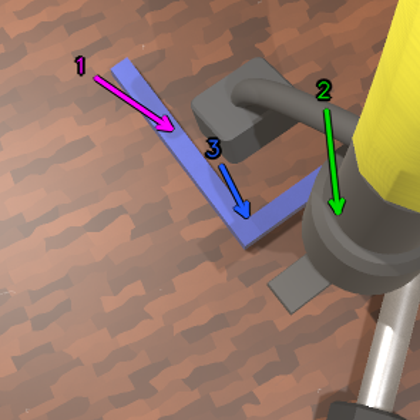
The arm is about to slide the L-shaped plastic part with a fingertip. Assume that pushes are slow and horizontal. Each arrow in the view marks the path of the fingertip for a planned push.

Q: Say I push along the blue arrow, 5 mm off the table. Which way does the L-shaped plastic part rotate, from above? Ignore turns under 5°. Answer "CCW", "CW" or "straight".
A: straight
